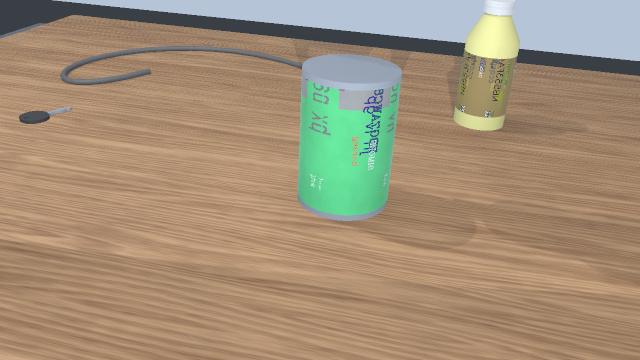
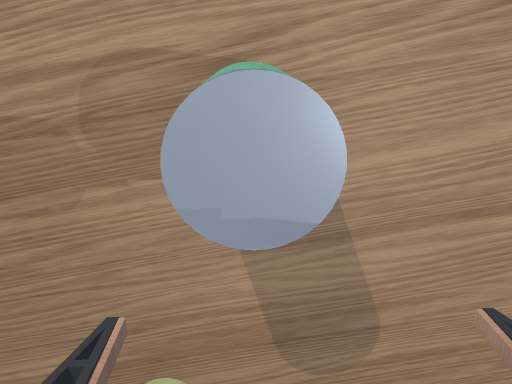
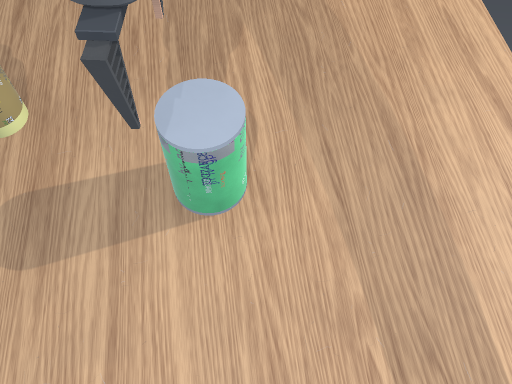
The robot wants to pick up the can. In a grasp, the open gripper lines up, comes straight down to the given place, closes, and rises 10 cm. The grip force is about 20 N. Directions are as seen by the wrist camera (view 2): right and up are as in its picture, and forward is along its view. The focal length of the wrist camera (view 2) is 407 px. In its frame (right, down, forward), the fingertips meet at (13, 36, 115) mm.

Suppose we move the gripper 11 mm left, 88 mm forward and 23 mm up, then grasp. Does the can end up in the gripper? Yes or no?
No

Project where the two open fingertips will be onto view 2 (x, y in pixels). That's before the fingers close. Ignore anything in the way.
(161, 220) and (358, 216)

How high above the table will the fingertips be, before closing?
78 mm

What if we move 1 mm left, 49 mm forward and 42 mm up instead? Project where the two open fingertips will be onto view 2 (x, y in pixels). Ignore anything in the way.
(162, 179) and (405, 175)

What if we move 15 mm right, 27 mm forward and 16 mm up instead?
(193, 252) and (474, 246)

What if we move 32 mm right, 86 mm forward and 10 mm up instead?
(246, 247) and (444, 243)

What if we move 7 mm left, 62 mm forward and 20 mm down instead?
(156, 324) and (382, 318)

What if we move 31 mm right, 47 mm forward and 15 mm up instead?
(244, 247) and (489, 242)

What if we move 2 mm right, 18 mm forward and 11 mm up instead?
(151, 272) and (450, 265)
